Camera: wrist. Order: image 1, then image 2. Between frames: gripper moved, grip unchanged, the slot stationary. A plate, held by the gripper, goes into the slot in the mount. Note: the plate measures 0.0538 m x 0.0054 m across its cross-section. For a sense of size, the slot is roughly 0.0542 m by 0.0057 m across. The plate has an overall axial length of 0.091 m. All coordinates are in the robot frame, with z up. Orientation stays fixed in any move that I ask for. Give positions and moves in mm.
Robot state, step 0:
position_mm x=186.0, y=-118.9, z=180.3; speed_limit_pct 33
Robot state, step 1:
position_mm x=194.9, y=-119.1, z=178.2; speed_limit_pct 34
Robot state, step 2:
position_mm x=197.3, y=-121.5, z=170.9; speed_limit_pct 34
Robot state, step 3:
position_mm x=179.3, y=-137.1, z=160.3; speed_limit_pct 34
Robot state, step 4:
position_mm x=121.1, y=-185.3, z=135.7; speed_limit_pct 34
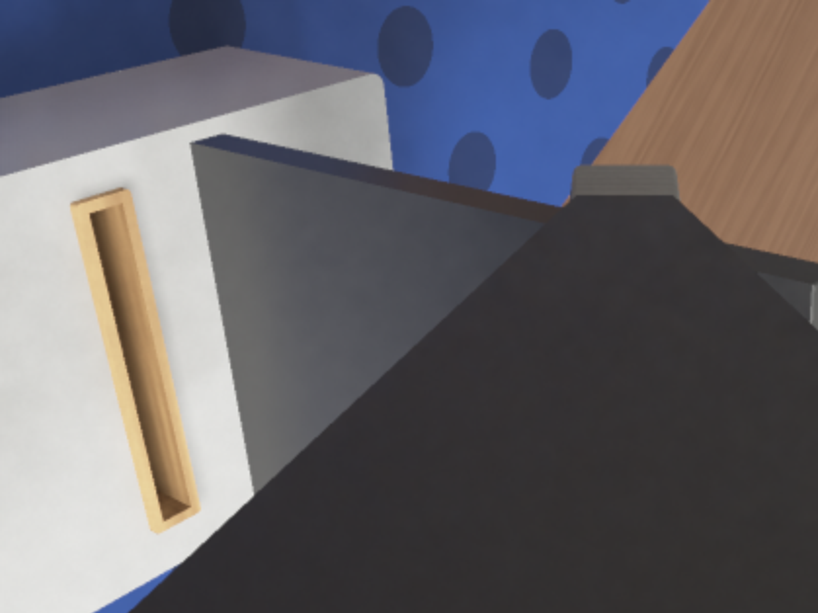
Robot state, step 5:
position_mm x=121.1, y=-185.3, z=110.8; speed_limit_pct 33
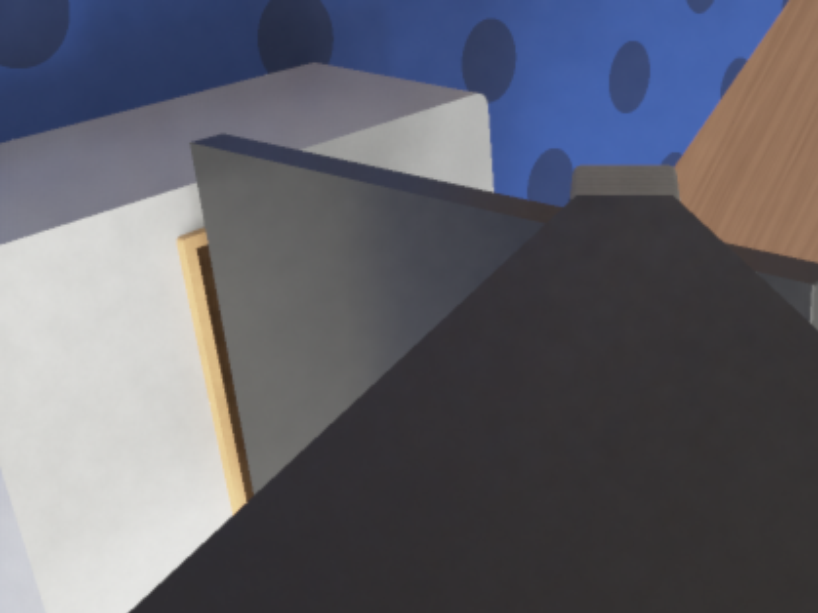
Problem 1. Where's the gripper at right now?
x=121.1, y=-185.3, z=110.8

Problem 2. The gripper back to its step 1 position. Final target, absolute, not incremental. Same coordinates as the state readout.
x=194.9, y=-119.1, z=178.2

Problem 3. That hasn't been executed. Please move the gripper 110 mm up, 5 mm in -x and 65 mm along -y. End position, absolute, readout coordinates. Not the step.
x=116.1, y=-250.3, z=220.8

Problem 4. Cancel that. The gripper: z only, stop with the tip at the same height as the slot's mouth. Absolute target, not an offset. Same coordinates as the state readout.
x=121.1, y=-185.3, z=108.1
